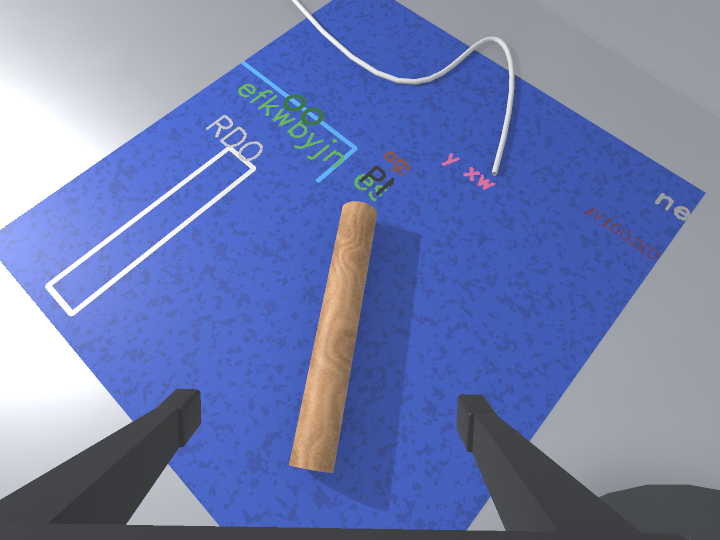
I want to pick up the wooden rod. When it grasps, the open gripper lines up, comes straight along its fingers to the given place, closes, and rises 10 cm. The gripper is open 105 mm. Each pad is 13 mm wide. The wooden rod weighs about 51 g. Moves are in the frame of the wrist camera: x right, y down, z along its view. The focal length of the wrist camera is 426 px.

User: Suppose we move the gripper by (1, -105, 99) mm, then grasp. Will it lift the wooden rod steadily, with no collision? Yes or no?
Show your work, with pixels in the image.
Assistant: Open fingertips: (260, 193) and (424, 197)
Their height above the table: 44 mm
Way in: clear.
Between the pads: nothing. They close 18 mm short of it.
Answer: No
